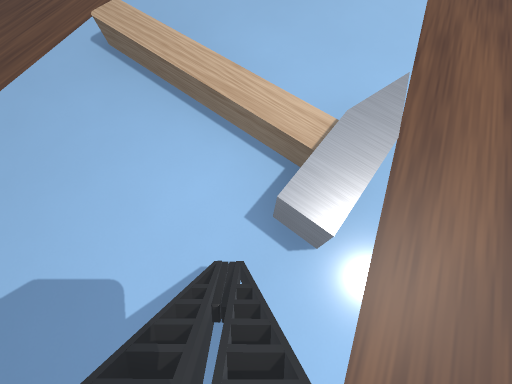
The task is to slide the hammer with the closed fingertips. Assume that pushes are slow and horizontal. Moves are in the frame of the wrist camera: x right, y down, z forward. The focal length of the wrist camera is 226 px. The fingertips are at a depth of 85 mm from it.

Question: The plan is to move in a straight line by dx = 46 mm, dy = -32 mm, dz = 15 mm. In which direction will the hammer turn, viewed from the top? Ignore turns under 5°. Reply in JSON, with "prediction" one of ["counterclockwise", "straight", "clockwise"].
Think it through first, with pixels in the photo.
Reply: The push goes from (229, 268) to (339, 183).
In the photo, it goes mostly right.
The center of mass is at (325, 150).
The push's line passes below the center of mass.
Pushing right, below the center of mass, turns it counterclockwise.
Answer: {"prediction": "counterclockwise"}
